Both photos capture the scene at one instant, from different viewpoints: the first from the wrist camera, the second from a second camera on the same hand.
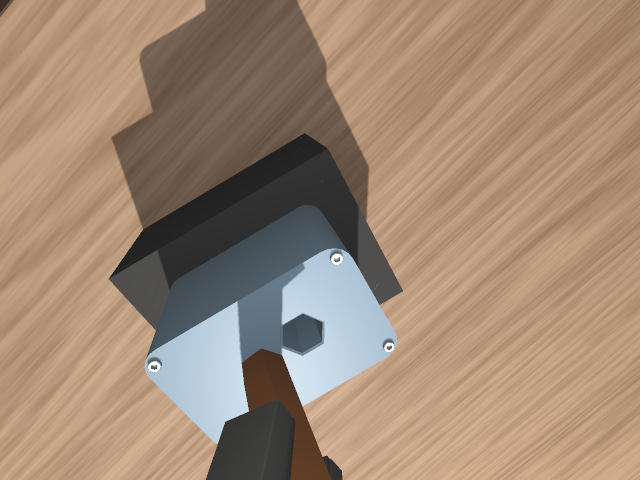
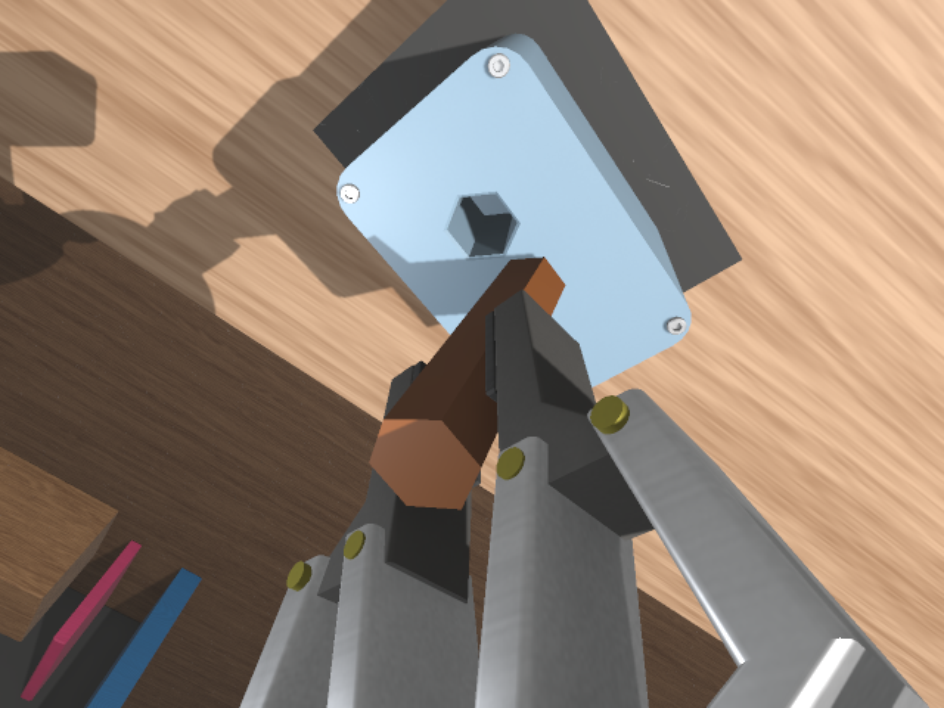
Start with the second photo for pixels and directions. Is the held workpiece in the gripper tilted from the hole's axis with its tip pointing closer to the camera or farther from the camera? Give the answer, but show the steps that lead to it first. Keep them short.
If it were straight, the held workpiece would be seen about 25° from end-on
It's seen about 23° from end-on
Its rear end leans 25 - 23 = 2° closer to the camera, so its tip points farther from the camera
Answer: farther

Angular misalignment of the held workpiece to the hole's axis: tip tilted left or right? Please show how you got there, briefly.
Tip at (531, 287)
50 mm back along its center line: (479, 371)
If it were straight, that would be at (518, 391)
The difference has a component of 42.3 px left
At about 4.99 px/mm, that's 42.3 / 4.99 = 8.5 mm
Its rear end leans asin(8.5 / 50) = 10° that way, so its tip points right
Answer: right

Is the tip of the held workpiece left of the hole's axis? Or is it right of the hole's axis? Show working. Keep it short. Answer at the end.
Tip at (531, 287), hole at (481, 227)
Gap along the axis ≈ 4.2 mm
Pushed straight in, it lands at (531, 281)
Its miss has a component of 61.3 px right
Scale that way ≈ 3.64 px/mm
Offset = 61.3 / 3.64 = 16.8 mm
Answer: right

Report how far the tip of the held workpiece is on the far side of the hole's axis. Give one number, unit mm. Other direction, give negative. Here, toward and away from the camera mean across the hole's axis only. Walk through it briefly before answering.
The second photo: tip at (531, 287), hole at (481, 227)
The first photo: tip at (263, 369), hole at (302, 334)
Let g be the gap along the axis, d the offset away from the second photo's camera, and s the offset to the right in the second photo
s ≈ 16.8 mm
In the second photo it looks 10.2 mm out along the axis: 0.35 g + 0.93 d - 0.14 s = 10.2
In the first photo it looks 9.0 mm out along the axis: 0.58 g - 0.43 d + 0.7 s = 9.0
Solving: g = 4.1 mm, d = 12.0 mm
Answer: 12.0

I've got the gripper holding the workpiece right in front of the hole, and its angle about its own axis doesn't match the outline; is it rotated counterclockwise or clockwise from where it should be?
It's rotated 3° counterclockwise from where it should be.
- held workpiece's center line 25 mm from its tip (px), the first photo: (273, 406)
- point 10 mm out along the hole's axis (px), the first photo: (306, 349)
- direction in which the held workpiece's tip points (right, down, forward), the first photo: [-0.28, -0.20, 0.94]
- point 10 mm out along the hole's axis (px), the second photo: (476, 240)
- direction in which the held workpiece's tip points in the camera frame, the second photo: [0.29, -0.44, 0.85]
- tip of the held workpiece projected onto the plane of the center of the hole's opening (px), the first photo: (262, 362)
